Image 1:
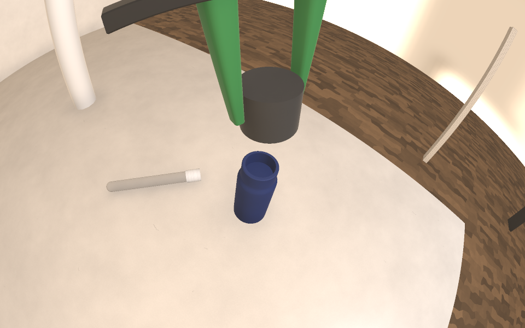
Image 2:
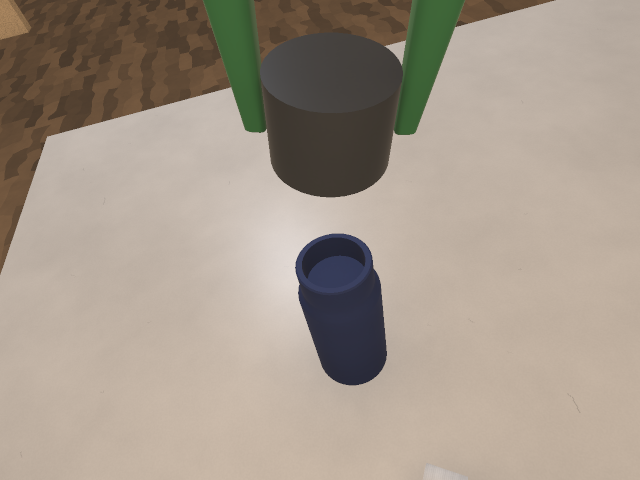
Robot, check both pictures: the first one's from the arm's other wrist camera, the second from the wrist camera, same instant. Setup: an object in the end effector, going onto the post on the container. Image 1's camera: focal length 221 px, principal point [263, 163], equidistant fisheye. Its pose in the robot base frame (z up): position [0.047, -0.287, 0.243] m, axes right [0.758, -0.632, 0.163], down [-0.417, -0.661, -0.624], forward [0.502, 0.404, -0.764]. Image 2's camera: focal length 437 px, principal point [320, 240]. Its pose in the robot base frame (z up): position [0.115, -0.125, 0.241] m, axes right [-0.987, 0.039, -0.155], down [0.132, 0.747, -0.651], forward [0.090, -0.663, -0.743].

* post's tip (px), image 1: [260, 164]
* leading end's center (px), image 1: [269, 122]
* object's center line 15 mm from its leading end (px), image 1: [269, 100]
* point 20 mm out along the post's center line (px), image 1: [265, 145]
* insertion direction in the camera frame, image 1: [-0.16, 0.62, 0.76]
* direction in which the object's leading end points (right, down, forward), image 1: [0.00, 0.60, 0.80]
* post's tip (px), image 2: [333, 261]
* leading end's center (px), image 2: [329, 154]
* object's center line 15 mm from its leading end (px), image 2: [330, 109]
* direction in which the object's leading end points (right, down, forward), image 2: [0.00, 0.60, 0.80]
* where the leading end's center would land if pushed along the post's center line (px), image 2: [346, 254]
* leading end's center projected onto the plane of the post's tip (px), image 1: [257, 170]

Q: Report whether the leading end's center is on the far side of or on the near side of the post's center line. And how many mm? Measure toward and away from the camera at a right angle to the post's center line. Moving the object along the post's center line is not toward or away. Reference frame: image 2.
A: 2 mm to the far side

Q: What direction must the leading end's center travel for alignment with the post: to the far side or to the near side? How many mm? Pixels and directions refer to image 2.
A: 2 mm to the near side

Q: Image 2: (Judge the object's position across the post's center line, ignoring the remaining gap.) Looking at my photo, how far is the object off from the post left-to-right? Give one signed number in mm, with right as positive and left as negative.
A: +5 mm

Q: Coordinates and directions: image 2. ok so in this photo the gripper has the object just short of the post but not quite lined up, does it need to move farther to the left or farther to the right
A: farther to the left

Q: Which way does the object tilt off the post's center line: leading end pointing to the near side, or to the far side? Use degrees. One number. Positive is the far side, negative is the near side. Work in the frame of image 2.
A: 5

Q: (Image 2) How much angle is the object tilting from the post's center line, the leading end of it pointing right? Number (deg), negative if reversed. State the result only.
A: -8

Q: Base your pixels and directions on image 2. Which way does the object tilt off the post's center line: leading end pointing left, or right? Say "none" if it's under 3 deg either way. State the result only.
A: left

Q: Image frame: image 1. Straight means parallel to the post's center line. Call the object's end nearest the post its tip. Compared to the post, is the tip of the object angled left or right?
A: Right.

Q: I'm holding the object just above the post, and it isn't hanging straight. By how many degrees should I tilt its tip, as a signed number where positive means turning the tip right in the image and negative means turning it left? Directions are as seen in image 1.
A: -9°
